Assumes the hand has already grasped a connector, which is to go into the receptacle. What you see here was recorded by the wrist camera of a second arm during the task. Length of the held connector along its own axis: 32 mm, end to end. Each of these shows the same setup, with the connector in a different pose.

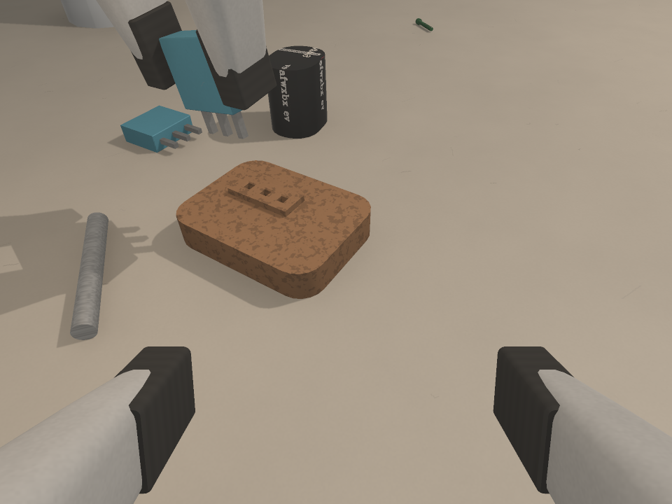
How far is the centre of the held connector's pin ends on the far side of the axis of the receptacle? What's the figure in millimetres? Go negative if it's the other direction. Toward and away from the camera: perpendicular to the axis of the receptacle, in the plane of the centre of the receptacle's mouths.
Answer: 2.4
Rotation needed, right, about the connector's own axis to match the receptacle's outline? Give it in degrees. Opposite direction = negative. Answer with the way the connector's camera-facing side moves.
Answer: 4.6
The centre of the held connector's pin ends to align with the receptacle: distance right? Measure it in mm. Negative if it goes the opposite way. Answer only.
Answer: 9.4
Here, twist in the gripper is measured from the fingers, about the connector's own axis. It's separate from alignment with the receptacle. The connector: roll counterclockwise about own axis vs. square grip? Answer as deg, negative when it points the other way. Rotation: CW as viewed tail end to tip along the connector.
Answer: -2.1
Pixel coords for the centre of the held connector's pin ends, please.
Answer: [228, 134]
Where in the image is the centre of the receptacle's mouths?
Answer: [265, 191]
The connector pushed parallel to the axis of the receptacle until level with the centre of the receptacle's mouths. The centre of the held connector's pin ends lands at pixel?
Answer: [239, 191]
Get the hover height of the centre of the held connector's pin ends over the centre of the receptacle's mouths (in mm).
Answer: 23.8 mm

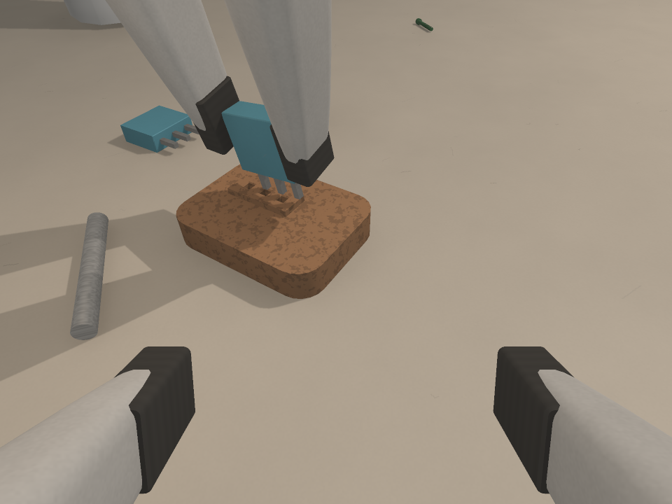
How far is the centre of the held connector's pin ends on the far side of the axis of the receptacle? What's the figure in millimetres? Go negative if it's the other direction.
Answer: -4.2
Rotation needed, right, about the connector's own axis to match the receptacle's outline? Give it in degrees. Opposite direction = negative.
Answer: 2.6
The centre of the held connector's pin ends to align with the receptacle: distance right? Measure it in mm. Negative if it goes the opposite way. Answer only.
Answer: -6.3
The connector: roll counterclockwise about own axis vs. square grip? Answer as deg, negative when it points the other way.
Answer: -1.7
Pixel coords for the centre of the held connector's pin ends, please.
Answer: [282, 192]
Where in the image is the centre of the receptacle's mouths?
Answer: [265, 191]
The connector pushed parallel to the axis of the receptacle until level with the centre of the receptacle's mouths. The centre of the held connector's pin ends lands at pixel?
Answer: [283, 196]
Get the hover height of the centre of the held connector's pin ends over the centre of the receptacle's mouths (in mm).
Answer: 1.8 mm

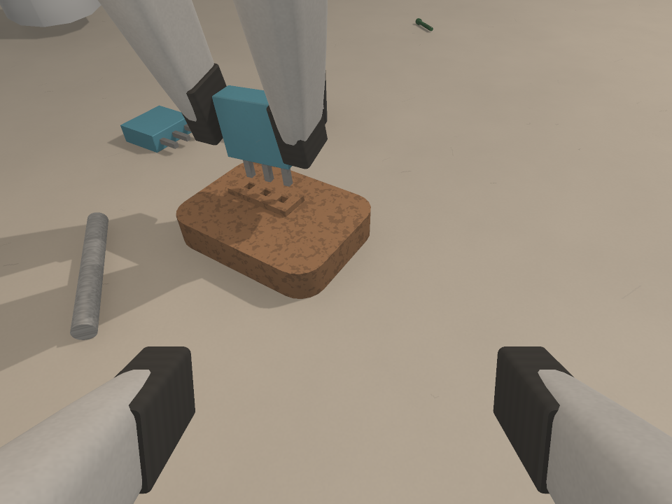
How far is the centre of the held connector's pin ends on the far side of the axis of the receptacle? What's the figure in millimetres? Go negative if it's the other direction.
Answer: -1.7
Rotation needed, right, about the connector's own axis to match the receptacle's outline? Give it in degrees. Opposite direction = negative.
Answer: -6.9
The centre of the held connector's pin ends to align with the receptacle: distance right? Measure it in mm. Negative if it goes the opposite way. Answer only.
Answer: -2.1
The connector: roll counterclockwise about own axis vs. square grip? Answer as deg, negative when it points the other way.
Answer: 0.0
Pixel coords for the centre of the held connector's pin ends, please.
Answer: [269, 179]
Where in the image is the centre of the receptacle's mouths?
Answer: [265, 191]
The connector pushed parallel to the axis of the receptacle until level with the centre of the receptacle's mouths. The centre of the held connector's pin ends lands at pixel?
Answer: [271, 193]
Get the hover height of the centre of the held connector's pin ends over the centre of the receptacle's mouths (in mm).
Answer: 6.1 mm

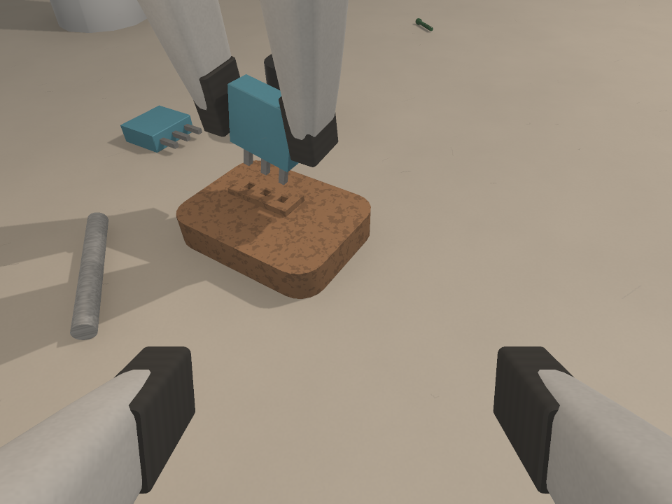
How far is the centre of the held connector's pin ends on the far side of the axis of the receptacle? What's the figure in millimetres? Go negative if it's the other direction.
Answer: 1.9
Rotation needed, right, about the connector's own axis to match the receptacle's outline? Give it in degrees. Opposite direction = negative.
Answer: -1.2
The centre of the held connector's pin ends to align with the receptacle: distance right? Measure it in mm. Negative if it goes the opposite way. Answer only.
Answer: -1.1
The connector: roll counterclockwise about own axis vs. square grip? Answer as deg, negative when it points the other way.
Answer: 0.0
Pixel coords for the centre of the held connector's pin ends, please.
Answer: [265, 172]
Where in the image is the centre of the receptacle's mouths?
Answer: [265, 191]
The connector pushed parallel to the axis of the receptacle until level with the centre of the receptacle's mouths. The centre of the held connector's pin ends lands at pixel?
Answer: [267, 188]
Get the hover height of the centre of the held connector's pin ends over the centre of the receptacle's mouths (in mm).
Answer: 7.1 mm

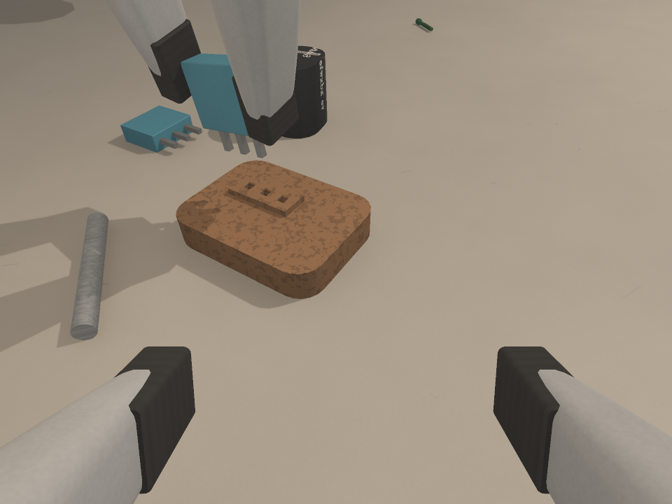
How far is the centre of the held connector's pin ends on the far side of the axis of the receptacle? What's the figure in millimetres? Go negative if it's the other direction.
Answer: 2.4
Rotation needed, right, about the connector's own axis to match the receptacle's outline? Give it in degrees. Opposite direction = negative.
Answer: 0.0
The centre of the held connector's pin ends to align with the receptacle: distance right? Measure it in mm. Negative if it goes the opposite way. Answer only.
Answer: 4.8
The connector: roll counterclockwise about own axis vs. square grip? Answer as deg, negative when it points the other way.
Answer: 0.1
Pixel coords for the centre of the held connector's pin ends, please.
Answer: [245, 152]
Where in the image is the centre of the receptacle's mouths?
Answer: [265, 191]
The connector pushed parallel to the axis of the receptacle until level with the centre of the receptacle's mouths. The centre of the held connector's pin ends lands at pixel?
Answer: [252, 189]
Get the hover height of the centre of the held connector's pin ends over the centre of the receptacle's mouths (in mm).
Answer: 16.0 mm

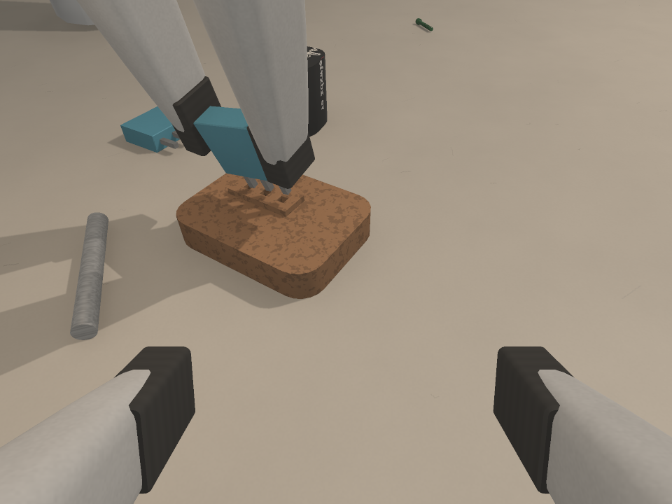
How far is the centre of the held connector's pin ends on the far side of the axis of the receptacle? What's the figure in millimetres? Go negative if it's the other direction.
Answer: -3.4
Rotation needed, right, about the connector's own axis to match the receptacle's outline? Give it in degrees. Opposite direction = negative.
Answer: -2.7
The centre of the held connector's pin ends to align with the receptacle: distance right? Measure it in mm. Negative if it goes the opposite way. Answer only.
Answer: -1.9
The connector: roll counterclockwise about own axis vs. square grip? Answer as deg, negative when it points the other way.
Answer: 4.0
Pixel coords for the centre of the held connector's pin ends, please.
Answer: [270, 188]
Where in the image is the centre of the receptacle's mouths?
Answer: [265, 191]
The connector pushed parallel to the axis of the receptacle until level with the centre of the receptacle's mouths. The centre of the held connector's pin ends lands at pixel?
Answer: [271, 196]
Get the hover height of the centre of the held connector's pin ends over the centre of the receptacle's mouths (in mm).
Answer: 3.4 mm

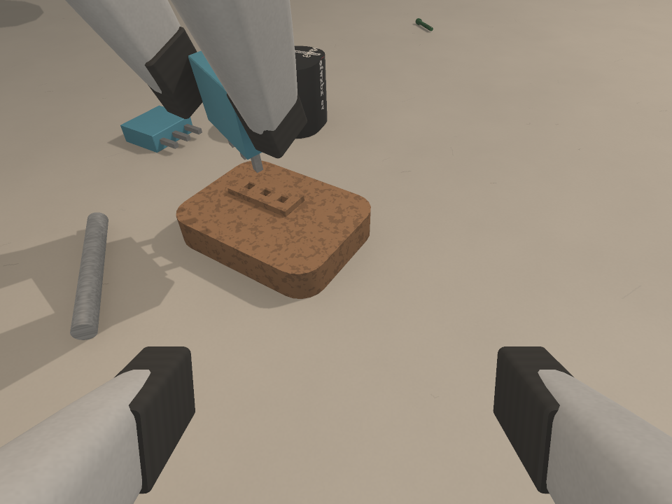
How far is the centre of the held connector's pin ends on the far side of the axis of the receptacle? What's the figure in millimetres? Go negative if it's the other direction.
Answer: -6.7
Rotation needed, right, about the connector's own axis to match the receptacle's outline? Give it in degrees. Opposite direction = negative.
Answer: 19.8
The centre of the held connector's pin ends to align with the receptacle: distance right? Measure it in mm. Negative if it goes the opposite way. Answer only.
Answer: 4.7
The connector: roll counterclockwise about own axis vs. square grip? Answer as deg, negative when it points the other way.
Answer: -19.8
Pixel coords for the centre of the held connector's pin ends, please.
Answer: [245, 156]
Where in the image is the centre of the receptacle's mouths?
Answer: [265, 191]
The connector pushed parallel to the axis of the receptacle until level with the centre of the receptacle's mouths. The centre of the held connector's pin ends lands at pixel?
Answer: [254, 203]
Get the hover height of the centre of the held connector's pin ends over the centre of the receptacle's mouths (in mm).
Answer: 19.8 mm

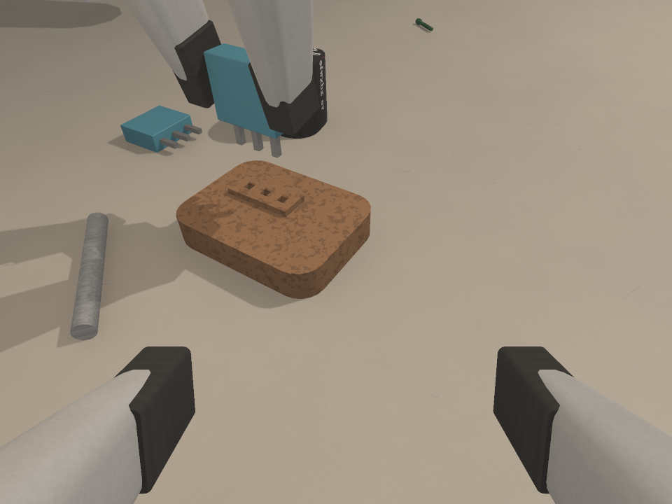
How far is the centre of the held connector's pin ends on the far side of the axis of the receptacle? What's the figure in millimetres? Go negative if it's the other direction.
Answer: 0.0
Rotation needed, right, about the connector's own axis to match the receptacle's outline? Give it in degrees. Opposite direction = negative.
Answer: 0.0
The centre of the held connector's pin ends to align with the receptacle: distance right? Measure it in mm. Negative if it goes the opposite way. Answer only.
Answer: 0.0
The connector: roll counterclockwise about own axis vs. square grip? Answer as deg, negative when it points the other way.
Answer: 0.0
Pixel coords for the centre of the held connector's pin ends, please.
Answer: [258, 149]
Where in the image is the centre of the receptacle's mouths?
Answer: [265, 191]
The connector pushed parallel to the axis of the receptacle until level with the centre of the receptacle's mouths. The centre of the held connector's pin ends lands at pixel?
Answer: [265, 191]
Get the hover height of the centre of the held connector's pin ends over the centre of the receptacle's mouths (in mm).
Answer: 18.2 mm
